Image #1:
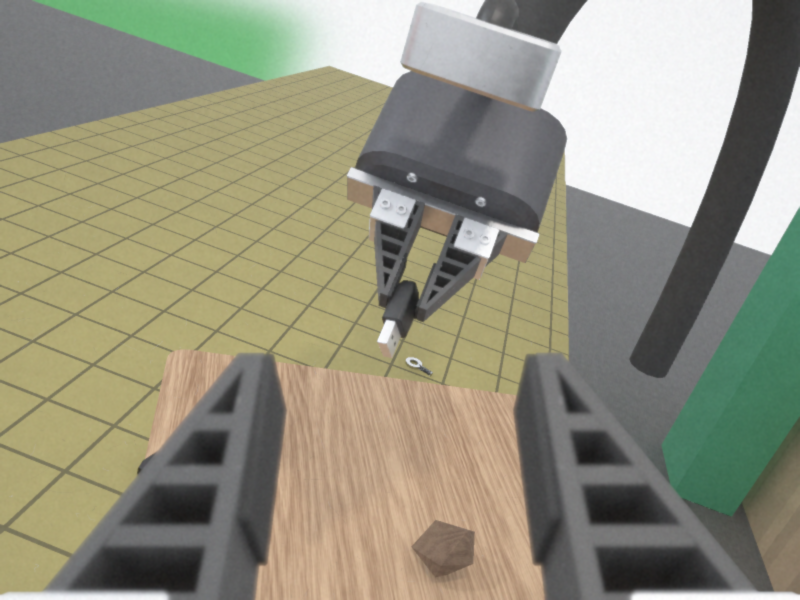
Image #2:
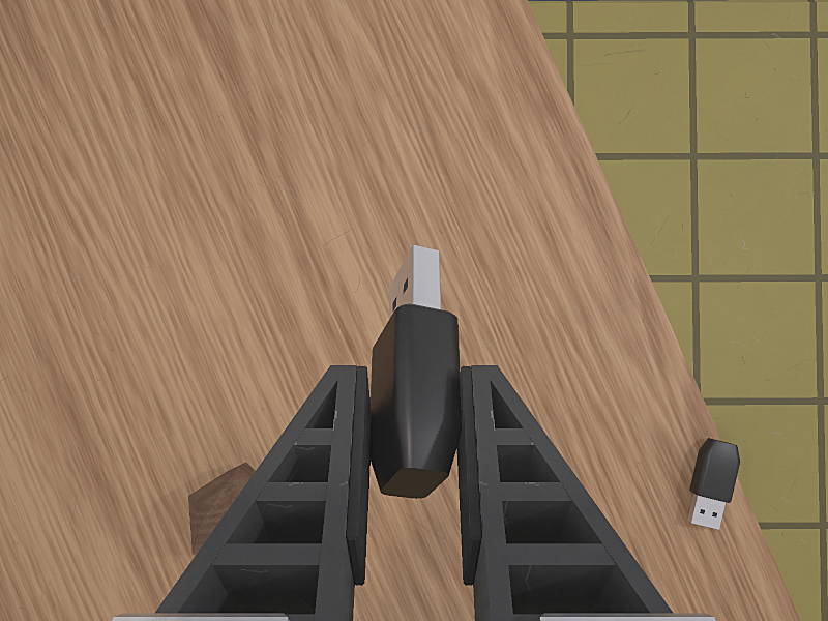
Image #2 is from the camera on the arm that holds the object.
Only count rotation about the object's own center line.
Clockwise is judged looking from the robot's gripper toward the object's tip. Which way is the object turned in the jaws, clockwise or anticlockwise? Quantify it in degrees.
19.4° clockwise
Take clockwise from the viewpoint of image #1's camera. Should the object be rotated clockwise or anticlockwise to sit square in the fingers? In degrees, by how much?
19.4° clockwise
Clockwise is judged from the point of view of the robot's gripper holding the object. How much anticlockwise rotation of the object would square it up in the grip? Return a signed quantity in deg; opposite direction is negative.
19.4
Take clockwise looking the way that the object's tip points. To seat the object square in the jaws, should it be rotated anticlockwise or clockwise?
anticlockwise
